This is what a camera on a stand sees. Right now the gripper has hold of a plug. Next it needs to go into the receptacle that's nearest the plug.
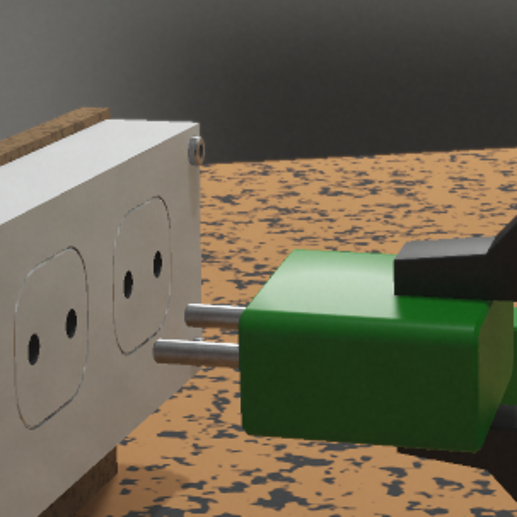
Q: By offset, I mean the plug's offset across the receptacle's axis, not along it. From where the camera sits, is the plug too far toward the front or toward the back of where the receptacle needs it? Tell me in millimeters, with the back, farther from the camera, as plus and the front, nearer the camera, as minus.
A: +8 mm
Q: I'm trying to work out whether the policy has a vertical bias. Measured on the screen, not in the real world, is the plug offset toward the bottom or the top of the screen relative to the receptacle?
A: Top
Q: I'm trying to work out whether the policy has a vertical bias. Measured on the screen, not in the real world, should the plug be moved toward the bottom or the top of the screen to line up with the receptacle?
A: Bottom
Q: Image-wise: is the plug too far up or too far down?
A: Too far up
